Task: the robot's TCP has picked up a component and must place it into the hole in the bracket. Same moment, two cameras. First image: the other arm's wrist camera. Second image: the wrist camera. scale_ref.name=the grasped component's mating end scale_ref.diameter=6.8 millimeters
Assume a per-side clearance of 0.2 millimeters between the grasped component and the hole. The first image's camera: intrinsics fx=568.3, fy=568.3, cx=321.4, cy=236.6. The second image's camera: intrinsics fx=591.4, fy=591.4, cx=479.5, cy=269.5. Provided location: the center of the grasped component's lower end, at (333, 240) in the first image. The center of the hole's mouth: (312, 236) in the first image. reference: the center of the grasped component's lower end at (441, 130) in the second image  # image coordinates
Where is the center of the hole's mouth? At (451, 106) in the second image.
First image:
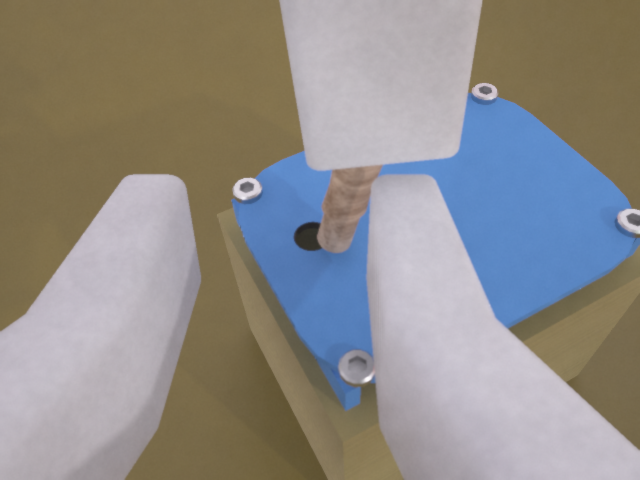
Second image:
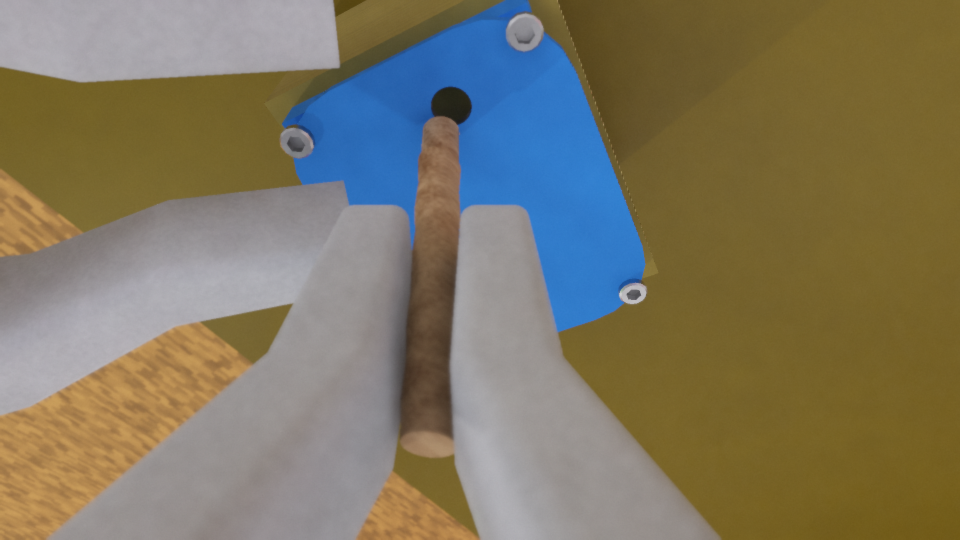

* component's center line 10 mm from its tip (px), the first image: (344, 206)
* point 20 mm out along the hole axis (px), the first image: (305, 165)
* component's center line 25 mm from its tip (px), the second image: (437, 229)
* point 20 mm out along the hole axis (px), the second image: (445, 157)
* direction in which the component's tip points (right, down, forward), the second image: [-0.02, -0.78, 0.63]
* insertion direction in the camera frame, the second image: [0.01, -0.62, 0.79]
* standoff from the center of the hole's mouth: 0.9 mm
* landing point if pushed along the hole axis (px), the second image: (441, 128)
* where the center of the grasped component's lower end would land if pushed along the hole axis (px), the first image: (334, 242)
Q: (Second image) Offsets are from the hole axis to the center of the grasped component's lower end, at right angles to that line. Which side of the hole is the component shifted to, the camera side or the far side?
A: The far side, 4.6 mm.
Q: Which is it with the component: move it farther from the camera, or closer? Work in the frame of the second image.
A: Move it closer to the camera, 4.6 mm.
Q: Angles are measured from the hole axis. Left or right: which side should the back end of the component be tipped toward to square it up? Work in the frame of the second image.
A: Left
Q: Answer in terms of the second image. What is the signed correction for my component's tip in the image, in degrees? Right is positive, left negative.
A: 3.5°
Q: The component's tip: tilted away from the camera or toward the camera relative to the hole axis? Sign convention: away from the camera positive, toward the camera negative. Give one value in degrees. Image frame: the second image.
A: -12.6
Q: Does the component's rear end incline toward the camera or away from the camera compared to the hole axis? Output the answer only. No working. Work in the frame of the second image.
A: away
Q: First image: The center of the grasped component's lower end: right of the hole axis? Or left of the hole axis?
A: right
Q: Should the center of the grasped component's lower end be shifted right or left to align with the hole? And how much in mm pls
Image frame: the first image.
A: 4.3 mm left
